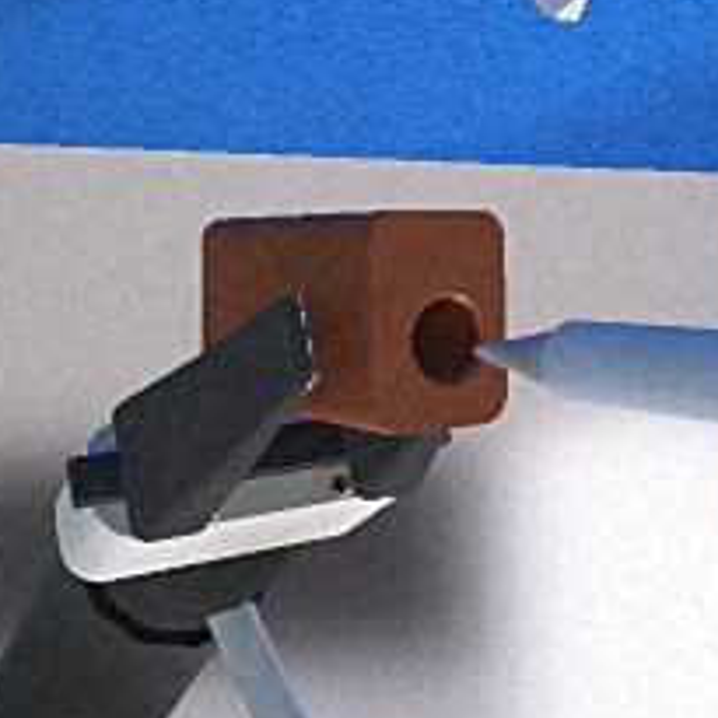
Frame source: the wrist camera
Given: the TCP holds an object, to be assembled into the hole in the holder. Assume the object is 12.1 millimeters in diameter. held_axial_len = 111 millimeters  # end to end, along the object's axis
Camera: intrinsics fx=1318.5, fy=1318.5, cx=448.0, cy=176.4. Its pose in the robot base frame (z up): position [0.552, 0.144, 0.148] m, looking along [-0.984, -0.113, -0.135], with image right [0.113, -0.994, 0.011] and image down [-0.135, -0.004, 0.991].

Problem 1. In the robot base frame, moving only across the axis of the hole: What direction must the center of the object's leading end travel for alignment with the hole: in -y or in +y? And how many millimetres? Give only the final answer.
-y, 12.0 mm

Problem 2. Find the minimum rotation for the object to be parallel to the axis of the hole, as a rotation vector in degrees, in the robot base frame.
[0, 0, 0]

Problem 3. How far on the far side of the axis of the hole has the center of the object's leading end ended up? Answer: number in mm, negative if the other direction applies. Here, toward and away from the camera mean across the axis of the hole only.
-13.5

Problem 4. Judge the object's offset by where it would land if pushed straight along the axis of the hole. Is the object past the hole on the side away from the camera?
No

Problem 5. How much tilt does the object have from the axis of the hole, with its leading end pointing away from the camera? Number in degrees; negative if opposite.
0

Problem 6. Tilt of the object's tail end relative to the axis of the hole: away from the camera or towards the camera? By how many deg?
0°

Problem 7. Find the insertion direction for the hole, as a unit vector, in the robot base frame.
[-0.88, 0.48, -0.07]

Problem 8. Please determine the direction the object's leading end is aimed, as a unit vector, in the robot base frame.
[-0.88, 0.48, -0.07]

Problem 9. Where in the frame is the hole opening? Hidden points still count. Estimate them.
(448, 339)

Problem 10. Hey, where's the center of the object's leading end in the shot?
(477, 351)

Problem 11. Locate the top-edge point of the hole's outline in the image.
(452, 298)

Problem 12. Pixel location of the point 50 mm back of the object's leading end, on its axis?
(706, 374)

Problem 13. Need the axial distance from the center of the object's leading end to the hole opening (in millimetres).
27.4 mm

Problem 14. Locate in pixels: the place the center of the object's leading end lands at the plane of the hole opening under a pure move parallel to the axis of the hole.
(386, 341)

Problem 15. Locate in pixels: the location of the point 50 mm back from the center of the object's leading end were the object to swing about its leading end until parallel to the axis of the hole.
(706, 374)
